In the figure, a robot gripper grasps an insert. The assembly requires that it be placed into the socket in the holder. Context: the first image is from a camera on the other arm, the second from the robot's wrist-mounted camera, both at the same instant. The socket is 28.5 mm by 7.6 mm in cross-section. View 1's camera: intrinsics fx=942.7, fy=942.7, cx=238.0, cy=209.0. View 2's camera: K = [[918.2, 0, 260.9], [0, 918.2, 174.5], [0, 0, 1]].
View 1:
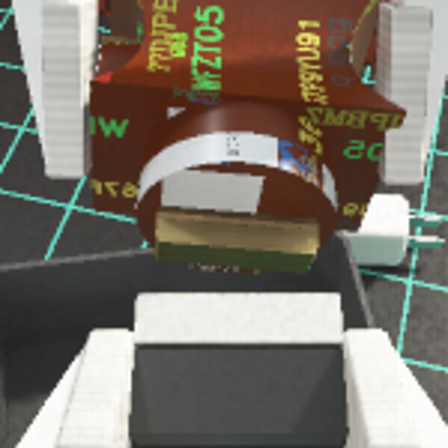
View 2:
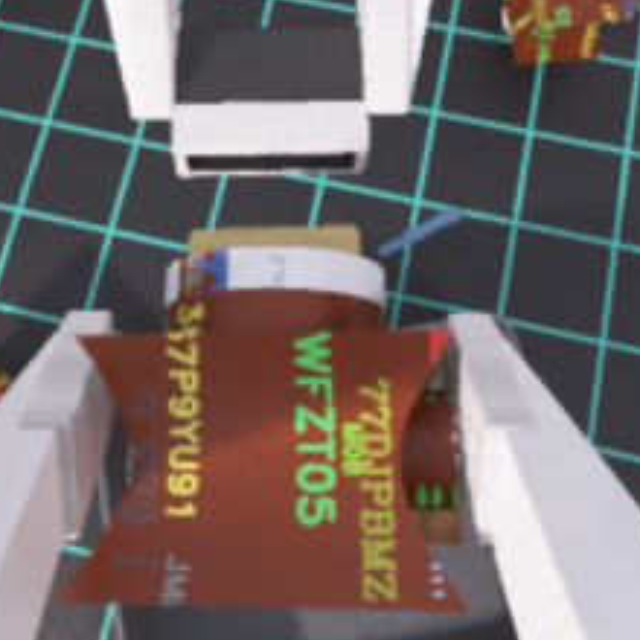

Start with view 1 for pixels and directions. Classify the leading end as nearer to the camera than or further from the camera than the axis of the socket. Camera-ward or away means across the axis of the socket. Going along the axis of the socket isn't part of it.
further

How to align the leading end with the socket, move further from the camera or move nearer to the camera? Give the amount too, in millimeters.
3.4 mm nearer

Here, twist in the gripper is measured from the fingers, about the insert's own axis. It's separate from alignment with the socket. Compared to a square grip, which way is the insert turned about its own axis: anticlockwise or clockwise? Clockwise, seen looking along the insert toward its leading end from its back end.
anticlockwise

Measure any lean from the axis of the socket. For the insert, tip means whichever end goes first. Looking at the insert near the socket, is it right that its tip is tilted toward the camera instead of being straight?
Yes

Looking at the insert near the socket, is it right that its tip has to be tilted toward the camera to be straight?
No
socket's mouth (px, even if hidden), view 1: (238, 308)
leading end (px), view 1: (235, 257)
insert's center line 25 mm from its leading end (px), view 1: (238, 144)
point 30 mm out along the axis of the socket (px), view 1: (238, 158)
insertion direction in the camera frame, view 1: [0.00, 0.84, -0.54]
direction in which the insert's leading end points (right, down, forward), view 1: [-0.02, 0.82, -0.57]
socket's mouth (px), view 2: (270, 162)
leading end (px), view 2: (275, 233)
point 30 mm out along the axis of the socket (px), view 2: (273, 339)
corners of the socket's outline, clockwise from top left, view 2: (183, 154), (357, 151), (354, 169), (188, 172)
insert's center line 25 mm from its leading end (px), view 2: (274, 386)
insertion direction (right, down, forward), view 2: [-0.01, -0.92, 0.38]
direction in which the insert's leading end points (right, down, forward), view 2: [0.01, -0.94, 0.35]
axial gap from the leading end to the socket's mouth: 11.4 mm
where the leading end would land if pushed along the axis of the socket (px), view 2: (274, 170)
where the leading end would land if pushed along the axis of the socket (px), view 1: (234, 318)

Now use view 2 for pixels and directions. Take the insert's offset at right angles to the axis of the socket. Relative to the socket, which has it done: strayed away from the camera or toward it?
away

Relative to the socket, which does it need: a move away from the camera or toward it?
toward
